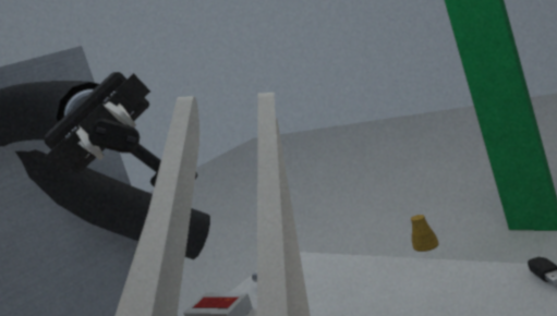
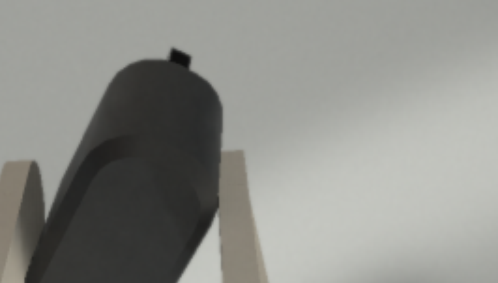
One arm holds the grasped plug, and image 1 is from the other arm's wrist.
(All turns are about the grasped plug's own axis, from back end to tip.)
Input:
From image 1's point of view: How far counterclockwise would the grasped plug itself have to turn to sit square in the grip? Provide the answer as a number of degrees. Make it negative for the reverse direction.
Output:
-29
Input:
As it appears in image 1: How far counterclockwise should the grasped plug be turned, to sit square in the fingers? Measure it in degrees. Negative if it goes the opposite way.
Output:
-29
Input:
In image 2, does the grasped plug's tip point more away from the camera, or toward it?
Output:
Away
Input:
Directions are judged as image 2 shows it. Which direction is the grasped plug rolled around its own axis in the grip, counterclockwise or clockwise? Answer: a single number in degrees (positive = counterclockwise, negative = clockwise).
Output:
-29
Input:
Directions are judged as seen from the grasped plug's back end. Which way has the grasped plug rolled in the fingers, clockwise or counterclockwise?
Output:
Clockwise
